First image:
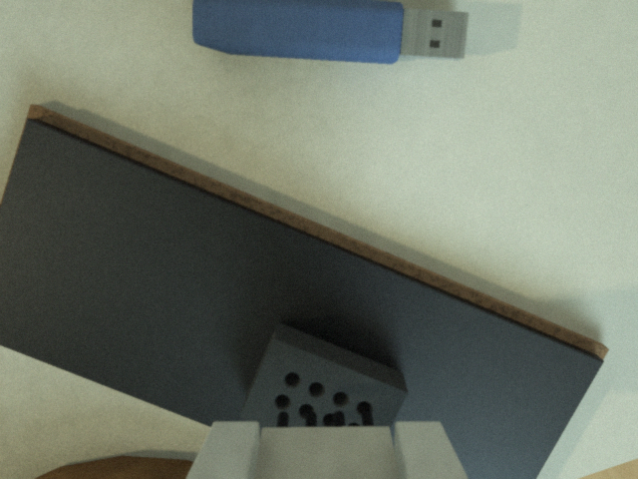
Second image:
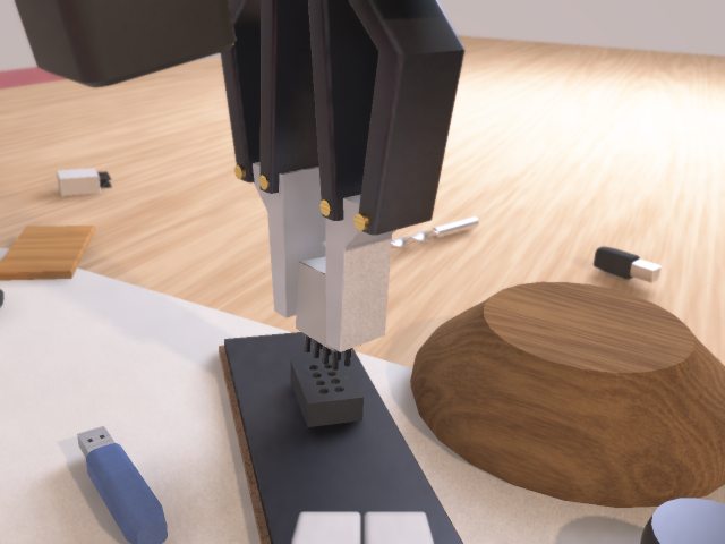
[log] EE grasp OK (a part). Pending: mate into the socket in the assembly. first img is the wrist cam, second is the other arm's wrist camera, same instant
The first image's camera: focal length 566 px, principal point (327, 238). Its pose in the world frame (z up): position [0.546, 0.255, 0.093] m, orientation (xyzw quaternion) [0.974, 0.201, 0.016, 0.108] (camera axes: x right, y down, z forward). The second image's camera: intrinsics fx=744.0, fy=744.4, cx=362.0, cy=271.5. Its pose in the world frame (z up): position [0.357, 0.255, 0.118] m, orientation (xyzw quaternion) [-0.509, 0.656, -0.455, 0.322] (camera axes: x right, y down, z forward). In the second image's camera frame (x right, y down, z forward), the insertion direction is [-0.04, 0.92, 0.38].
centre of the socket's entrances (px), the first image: (323, 405)
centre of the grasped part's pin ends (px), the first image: (325, 427)
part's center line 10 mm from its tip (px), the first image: (325, 463)
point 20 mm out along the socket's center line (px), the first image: (321, 467)
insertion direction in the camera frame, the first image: [0.01, -0.22, 0.98]
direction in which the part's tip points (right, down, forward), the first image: [-0.02, -0.27, 0.96]
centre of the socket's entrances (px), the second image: (325, 378)
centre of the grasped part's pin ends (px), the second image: (327, 358)
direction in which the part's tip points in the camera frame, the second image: [-0.07, 0.94, 0.32]
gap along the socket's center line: 7.1 mm
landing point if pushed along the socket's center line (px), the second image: (326, 376)
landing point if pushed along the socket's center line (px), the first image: (325, 408)
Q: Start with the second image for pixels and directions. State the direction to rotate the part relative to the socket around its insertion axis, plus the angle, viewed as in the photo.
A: clockwise, 23°
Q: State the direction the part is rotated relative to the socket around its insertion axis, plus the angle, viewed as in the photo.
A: counterclockwise, 23°
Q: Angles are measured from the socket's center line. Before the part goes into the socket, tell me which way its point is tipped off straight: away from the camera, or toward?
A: Toward
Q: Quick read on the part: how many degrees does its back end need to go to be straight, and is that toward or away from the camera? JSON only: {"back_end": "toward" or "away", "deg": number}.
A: {"back_end": "toward", "deg": 3}
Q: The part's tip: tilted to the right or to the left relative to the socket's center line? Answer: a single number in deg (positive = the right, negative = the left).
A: -2
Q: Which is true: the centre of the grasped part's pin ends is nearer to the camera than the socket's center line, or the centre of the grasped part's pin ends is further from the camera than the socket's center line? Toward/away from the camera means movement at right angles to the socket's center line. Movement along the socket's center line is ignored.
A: further
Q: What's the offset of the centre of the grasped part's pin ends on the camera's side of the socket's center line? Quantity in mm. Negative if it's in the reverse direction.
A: -0.8
